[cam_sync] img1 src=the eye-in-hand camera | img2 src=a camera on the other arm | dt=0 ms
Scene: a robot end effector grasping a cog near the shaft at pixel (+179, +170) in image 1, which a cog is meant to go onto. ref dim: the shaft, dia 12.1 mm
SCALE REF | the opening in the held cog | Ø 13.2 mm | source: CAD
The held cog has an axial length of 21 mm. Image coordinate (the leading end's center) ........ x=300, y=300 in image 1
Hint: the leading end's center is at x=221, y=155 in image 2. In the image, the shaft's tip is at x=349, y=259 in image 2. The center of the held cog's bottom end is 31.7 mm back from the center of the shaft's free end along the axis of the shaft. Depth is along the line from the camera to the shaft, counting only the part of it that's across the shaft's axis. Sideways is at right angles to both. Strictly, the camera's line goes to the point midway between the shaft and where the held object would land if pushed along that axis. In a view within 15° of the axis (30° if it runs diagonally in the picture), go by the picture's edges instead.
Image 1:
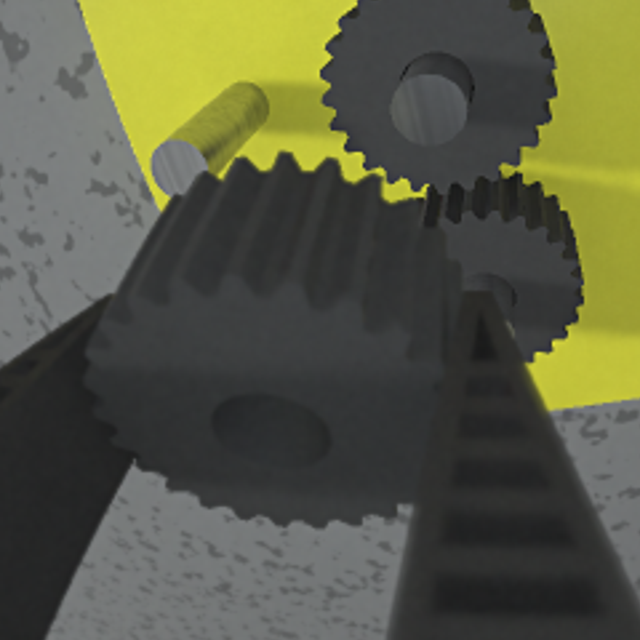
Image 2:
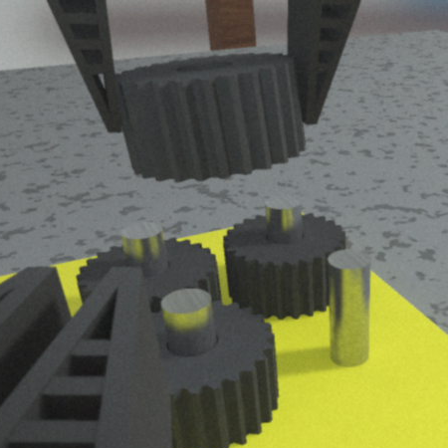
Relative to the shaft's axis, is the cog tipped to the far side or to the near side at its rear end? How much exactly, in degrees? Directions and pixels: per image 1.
1° to the far side
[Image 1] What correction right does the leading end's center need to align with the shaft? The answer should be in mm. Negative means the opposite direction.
-27
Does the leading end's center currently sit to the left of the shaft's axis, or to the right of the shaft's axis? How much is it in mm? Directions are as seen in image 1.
27 mm right
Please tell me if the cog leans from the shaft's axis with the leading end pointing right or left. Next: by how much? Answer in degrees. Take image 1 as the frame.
6° left
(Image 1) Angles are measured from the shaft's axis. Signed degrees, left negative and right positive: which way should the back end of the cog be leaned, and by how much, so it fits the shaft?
-6°
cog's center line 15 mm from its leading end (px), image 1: x=279, y=390
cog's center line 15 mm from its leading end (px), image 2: x=209, y=93
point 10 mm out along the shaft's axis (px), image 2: x=349, y=226
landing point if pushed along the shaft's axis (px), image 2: x=233, y=267
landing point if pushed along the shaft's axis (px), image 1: x=350, y=188
